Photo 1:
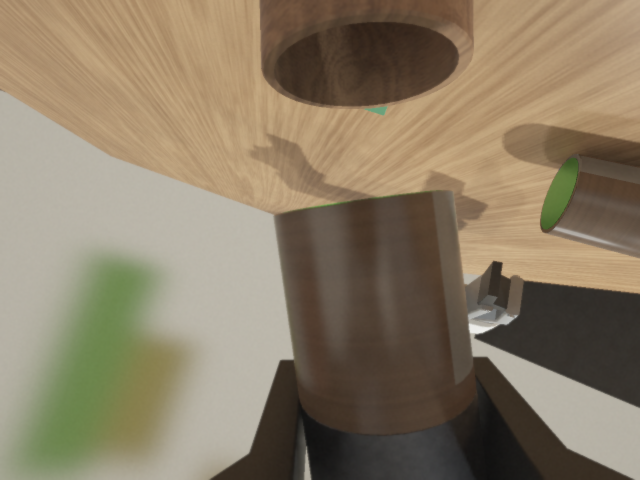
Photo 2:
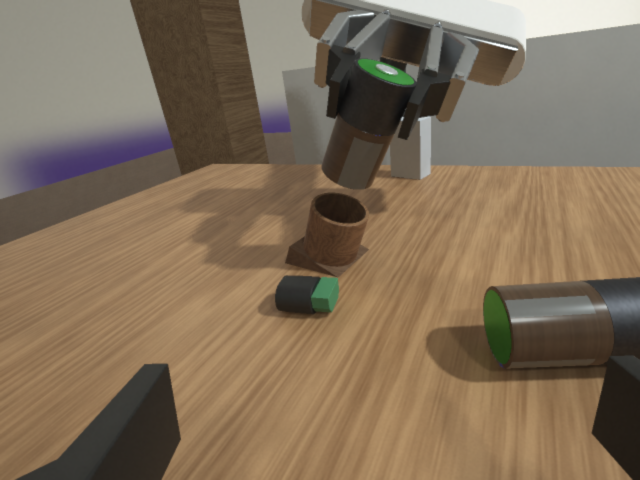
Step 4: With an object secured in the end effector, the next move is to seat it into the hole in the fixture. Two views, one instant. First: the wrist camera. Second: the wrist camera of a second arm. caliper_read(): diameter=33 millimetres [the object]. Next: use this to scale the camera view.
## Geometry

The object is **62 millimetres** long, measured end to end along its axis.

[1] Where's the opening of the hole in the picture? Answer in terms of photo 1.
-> (363,74)
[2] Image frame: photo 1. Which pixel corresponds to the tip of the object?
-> (360,202)
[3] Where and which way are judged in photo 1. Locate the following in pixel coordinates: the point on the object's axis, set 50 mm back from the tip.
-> (393,456)
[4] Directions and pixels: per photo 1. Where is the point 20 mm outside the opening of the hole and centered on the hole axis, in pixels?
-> (365,180)
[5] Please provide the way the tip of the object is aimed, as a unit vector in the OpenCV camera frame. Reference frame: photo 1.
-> [-0.14, -0.99, -0.05]
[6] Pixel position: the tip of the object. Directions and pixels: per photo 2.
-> (347,173)
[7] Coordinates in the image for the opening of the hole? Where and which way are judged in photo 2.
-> (340,208)
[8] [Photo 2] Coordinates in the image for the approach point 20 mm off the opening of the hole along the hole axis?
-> (347,180)
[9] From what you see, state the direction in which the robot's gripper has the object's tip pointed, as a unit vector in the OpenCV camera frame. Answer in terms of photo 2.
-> [-0.28, 0.72, 0.64]
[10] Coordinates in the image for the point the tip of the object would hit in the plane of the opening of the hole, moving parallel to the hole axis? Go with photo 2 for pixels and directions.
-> (339,206)
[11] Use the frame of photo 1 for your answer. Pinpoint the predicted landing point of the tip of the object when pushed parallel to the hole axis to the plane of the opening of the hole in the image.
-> (358,73)
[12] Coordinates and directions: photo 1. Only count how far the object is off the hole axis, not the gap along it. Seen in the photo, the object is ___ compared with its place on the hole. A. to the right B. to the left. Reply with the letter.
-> B
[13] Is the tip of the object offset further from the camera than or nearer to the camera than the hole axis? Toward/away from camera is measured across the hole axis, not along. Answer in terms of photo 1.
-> nearer
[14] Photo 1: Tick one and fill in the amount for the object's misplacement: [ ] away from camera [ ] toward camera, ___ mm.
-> Toward camera, 1 mm
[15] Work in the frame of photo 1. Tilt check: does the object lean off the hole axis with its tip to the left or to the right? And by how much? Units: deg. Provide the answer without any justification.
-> left, 6 degrees
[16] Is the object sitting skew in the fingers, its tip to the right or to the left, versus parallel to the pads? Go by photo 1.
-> left
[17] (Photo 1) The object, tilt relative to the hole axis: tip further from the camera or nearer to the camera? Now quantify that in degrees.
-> nearer, 3 degrees
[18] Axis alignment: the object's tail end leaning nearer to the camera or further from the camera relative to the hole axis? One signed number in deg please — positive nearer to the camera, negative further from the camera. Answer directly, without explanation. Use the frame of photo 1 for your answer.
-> -3
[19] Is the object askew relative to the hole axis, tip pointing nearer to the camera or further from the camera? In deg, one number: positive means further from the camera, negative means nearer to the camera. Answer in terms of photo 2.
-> 3
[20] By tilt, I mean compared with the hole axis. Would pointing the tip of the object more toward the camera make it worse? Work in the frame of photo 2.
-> No
